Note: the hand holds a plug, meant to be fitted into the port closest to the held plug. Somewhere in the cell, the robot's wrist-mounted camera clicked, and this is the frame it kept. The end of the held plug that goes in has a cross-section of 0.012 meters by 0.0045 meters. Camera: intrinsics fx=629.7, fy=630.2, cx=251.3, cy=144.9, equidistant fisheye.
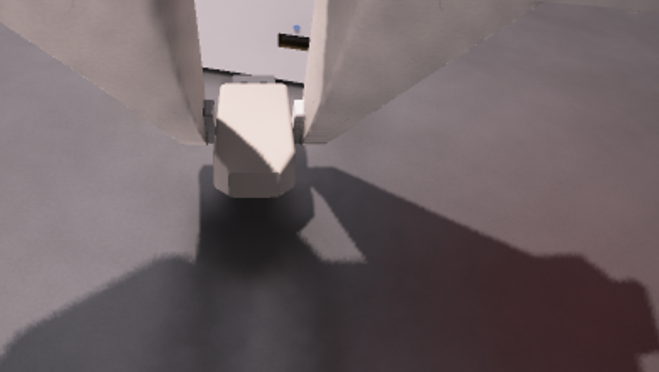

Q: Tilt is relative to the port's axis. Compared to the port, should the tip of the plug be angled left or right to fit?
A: Right.
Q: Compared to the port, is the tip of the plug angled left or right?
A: Left.
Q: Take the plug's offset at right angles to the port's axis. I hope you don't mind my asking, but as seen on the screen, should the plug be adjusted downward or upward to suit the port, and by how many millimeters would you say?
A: Upward, 2.2 mm
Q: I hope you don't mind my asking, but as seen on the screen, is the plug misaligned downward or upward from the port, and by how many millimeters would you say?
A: Downward, 2.2 mm
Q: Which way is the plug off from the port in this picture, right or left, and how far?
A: Left, 4.0 mm
